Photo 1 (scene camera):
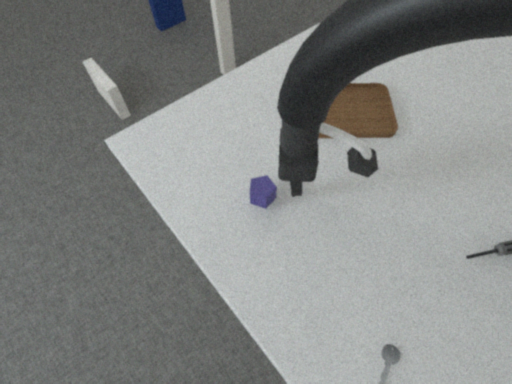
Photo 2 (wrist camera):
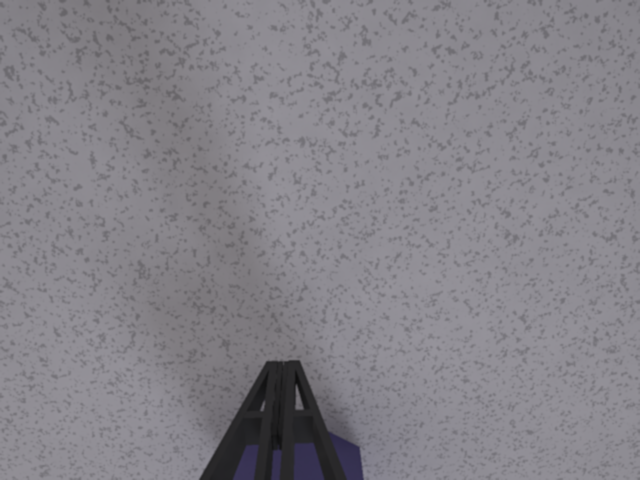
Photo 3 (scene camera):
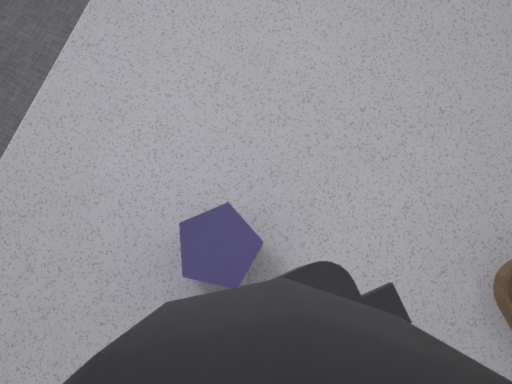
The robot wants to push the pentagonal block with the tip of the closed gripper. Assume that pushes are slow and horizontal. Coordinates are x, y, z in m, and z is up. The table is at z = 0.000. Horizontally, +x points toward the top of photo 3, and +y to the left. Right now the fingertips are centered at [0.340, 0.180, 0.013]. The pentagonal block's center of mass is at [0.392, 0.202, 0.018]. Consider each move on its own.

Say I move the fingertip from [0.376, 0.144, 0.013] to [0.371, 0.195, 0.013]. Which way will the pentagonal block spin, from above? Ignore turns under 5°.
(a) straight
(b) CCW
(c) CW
c

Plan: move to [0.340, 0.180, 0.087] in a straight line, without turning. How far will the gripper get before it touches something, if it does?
All the way

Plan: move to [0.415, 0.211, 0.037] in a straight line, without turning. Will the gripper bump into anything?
Yes.
